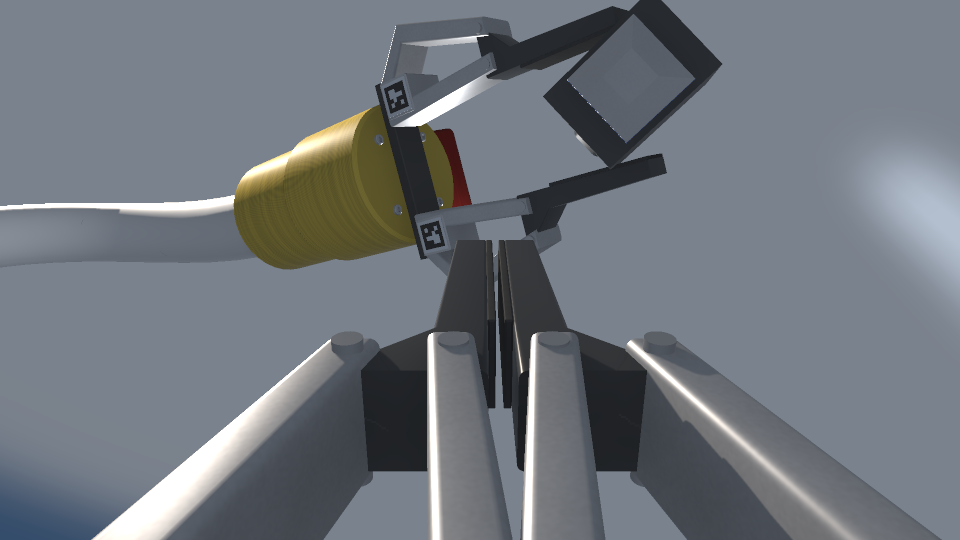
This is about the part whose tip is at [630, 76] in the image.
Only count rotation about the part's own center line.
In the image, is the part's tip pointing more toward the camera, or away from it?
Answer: toward
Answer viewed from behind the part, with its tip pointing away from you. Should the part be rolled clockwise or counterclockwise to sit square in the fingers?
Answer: counterclockwise
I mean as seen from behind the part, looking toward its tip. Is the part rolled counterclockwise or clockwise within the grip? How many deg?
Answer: clockwise, 29 degrees
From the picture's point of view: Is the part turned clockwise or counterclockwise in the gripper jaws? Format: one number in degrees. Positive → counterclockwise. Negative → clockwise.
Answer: 29
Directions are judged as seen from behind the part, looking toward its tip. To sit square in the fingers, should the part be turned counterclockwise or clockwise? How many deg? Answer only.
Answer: counterclockwise, 29 degrees
